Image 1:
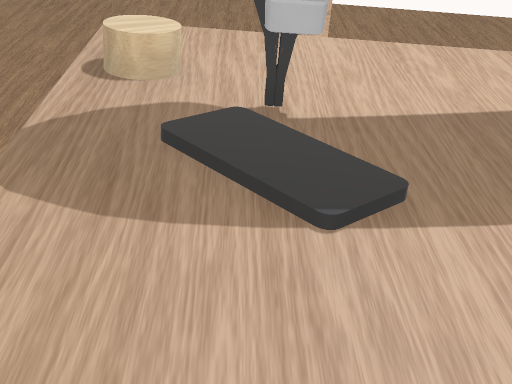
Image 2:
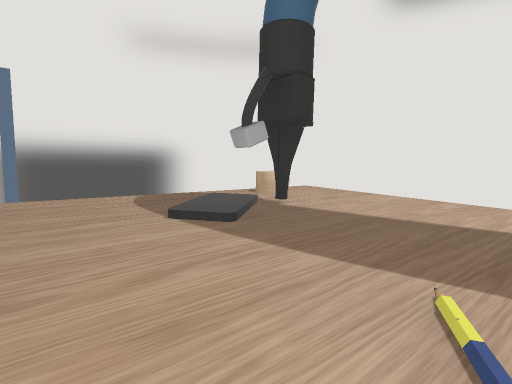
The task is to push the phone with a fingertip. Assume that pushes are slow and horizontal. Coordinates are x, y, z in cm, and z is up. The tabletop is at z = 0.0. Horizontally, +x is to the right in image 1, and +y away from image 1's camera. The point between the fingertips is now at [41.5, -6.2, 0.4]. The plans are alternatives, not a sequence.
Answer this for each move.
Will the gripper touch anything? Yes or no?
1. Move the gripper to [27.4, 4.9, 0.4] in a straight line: Yes
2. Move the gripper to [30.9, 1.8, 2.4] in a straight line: Yes
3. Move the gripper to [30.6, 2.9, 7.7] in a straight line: No
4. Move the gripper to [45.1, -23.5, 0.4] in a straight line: Yes
